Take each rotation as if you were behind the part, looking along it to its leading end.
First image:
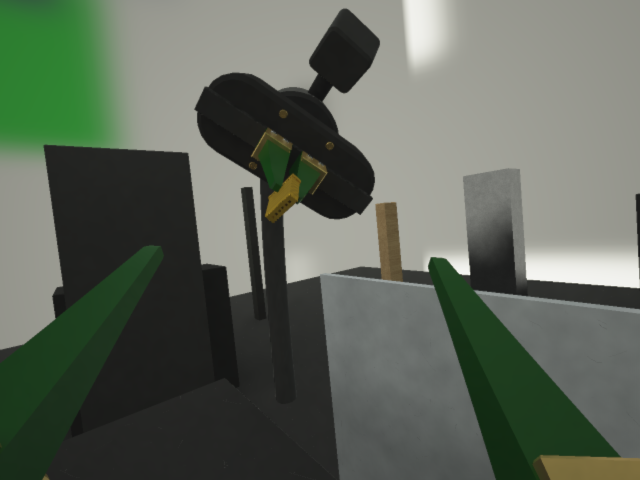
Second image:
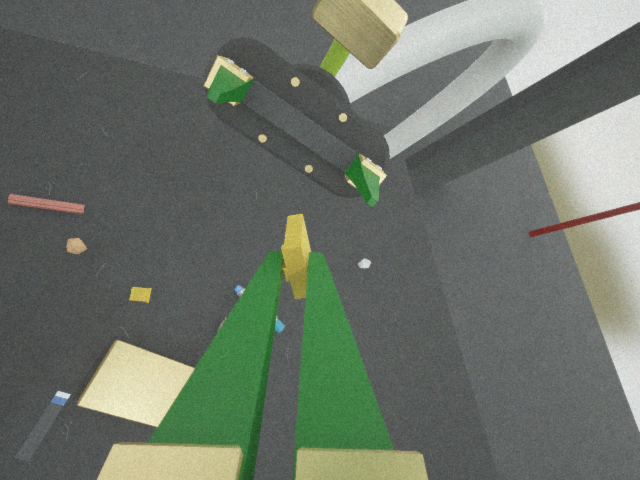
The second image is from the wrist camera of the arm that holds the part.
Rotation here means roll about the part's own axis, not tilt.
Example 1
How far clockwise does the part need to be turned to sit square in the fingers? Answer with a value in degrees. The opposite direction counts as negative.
11.7
